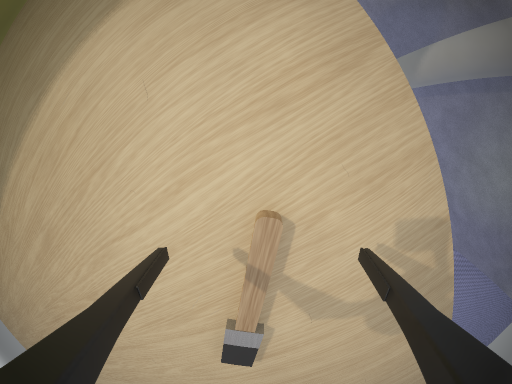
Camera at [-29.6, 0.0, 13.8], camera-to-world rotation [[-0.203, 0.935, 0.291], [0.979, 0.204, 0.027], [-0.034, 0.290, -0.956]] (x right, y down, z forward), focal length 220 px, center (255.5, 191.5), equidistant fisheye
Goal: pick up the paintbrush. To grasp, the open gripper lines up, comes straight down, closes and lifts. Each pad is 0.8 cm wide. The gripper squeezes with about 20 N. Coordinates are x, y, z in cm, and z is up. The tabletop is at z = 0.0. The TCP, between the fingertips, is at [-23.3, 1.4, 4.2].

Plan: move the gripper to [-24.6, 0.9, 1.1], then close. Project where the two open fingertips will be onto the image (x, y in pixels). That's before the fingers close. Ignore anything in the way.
[180, 210] and [341, 210]

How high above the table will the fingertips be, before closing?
1.1 cm

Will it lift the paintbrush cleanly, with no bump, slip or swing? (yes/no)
no

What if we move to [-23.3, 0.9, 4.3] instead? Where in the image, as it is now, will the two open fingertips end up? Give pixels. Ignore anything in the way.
[158, 251] and [351, 253]

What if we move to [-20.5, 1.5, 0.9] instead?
[185, 260] and [329, 261]
